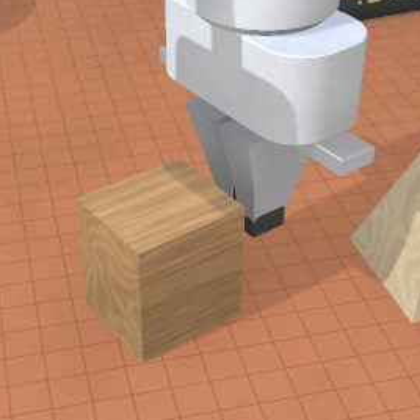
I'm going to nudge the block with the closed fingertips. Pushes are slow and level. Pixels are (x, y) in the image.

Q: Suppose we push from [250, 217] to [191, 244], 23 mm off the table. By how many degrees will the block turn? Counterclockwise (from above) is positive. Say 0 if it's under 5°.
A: 0
